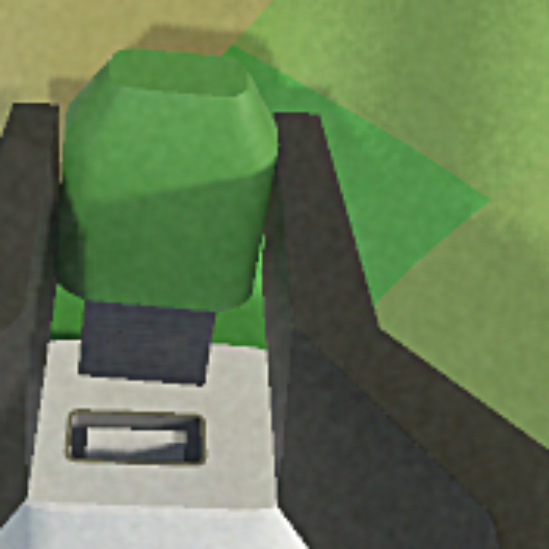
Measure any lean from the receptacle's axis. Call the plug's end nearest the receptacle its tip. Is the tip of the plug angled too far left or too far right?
Too far left
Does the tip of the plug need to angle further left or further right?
Further right
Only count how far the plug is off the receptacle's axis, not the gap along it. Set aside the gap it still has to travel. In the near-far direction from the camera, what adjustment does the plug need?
Move it nearer the camera.
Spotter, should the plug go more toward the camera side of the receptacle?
Yes
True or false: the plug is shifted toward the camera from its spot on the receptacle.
False
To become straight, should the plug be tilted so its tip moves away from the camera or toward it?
It should be tilted so its tip moves toward the camera.
